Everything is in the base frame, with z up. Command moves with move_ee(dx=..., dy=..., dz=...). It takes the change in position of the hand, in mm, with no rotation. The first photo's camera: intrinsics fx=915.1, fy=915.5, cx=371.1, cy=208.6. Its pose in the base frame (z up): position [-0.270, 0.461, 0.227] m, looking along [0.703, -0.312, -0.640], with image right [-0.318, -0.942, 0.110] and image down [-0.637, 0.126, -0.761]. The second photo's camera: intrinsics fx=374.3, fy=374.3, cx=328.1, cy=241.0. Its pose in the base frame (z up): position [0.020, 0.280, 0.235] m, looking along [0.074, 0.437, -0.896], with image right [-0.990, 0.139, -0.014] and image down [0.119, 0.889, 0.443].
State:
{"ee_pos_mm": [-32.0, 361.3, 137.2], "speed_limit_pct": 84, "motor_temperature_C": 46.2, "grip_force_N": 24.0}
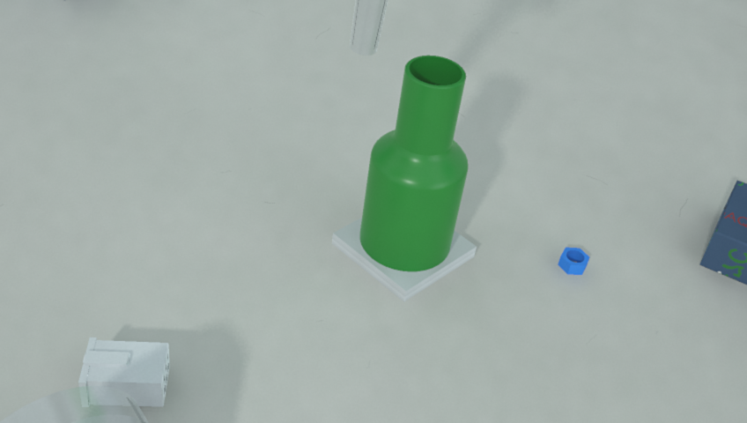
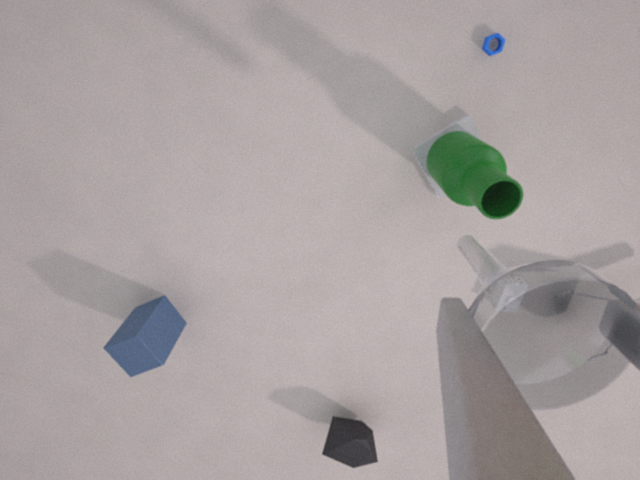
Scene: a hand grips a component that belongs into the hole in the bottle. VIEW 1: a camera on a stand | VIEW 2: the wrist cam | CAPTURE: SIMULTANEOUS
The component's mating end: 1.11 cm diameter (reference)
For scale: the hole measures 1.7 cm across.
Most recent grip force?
24.0 N

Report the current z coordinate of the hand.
137.2 mm
